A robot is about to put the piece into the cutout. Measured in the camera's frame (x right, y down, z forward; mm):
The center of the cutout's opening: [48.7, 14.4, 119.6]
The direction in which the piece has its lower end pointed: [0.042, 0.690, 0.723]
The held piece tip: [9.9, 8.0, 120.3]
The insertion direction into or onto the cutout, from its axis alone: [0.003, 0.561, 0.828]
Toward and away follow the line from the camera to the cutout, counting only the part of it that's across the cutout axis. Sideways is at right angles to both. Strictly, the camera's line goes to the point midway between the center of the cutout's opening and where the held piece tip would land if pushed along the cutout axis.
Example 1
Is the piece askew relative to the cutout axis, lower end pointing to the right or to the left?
Right

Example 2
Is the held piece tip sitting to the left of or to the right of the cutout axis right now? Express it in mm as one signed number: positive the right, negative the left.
-37

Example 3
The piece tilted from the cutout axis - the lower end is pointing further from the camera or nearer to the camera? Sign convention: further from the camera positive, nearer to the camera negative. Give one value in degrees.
-7.5
